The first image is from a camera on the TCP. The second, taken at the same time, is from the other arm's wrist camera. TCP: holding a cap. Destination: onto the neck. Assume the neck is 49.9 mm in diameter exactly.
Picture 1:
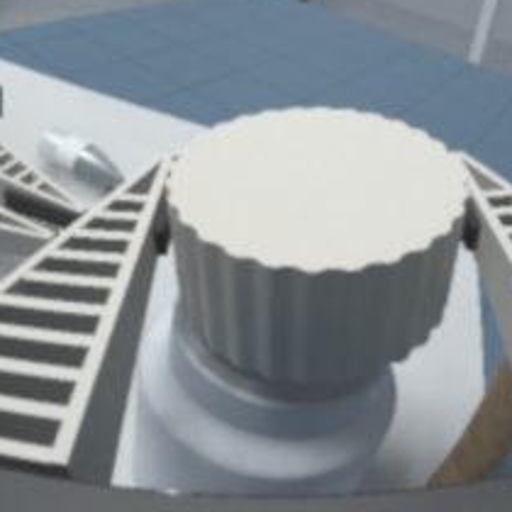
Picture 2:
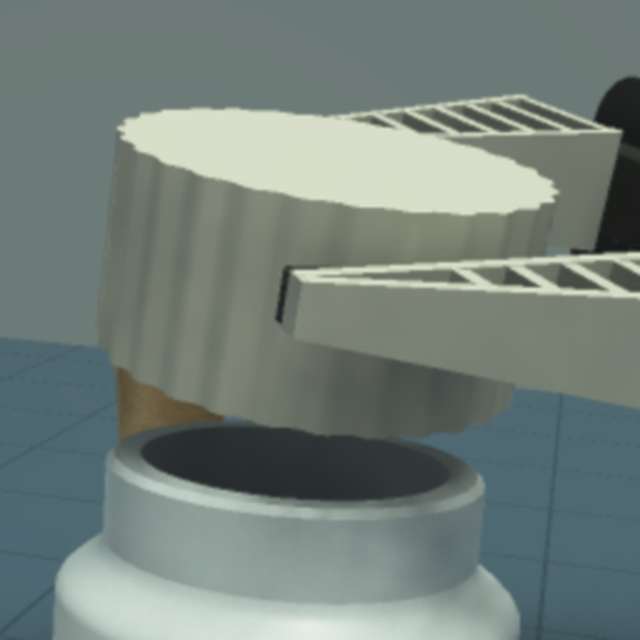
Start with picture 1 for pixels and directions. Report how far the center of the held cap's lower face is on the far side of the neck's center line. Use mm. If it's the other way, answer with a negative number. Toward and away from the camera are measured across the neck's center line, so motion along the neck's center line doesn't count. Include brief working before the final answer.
Picture 1: lower end at x=313, y=281, neck at x=286, y=319
Picture 2: lower end at x=301, y=354, neck at x=293, y=459
Let g be the gap along the axis, d the offset away from picture 1's camera, and s the offset to the right in picture 1
s ≈ 3.2 mm
In picture 1 it looks 9.4 mm out along the axis: 0.72 g + 0.69 d - 0.01 s = 9.4
In picture 2 it looks 0.0 mm across the axis (right is positive): -0.98 d - 0.2 s = 0.0
Solving: g = 13.7 mm, d = -0.7 mm
Answer: -0.7
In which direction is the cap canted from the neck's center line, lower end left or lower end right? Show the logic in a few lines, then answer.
Lower end at x=313, y=281
20 mm back along its center line: x=316, y=203
If it were straight, that would be at x=336, y=204
The difference has a component of 18.9 px left
At about 5.25 px/mm, that's 18.9 / 5.25 = 3.6 mm
Its tail end leans asin(3.6 / 20) = 10° that way, so its lower end points right
Answer: Right
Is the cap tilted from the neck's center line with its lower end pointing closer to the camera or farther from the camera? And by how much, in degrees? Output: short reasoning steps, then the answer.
If it were straight, the cap would be seen about 51° from end-on
It's seen about 48° from end-on
Its tail end leans 51 - 48 = 3° closer to the camera, so its lower end points farther from the camera
Answer: 3° farther
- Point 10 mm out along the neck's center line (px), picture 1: x=295, y=287
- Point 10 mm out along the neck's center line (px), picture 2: x=299, y=385
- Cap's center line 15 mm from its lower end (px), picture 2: x=320, y=246
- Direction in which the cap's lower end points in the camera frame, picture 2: [-0.12, 0.93, 0.36]
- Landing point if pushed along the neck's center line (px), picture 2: x=294, y=454
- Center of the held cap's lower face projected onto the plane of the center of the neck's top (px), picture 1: x=300, y=325
